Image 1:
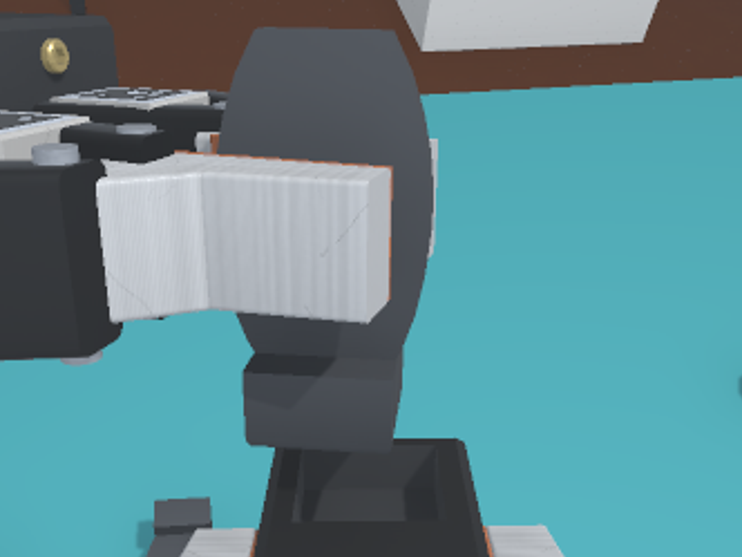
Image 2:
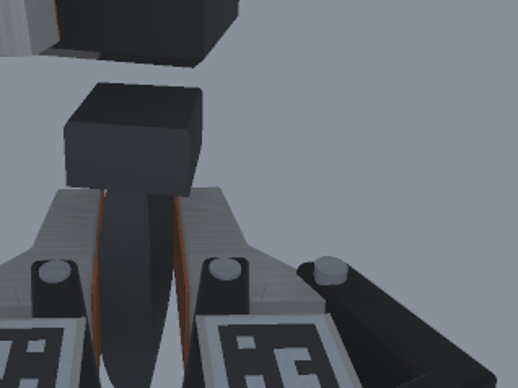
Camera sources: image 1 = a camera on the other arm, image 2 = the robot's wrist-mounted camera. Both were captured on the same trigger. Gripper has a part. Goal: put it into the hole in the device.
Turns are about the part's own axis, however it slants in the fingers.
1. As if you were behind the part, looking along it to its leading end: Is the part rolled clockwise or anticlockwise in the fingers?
Anticlockwise
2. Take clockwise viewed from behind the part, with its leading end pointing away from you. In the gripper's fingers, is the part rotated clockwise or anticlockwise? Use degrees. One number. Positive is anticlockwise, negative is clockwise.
11.7
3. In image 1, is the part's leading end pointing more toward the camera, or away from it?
Away
